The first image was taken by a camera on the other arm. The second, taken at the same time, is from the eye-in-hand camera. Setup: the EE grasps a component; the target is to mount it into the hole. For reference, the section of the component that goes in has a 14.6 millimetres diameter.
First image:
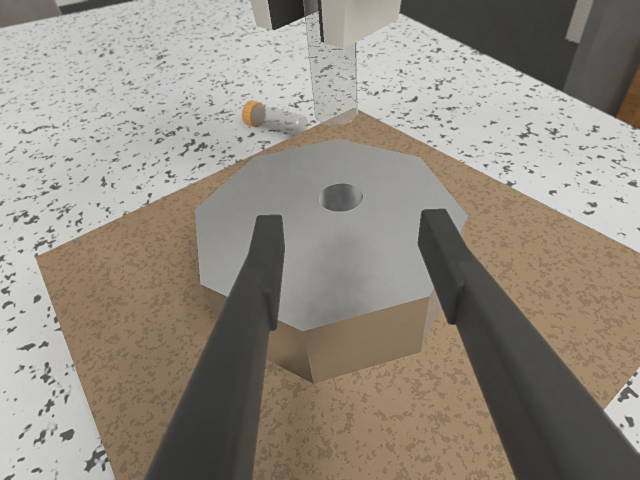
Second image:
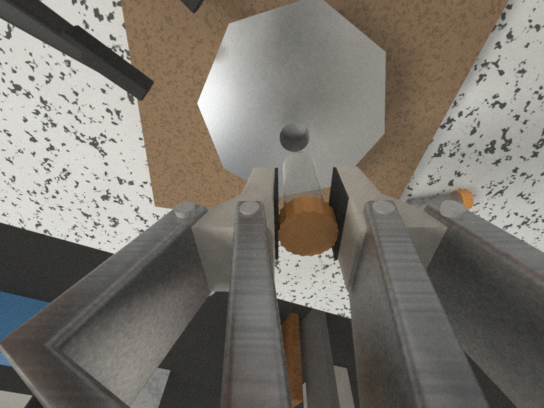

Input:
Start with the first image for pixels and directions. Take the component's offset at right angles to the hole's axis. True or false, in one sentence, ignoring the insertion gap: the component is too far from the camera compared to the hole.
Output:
True, it is too far from the camera.

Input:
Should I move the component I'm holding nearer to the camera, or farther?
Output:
I should move it nearer.

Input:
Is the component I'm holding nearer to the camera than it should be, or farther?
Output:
It's farther than it should be.
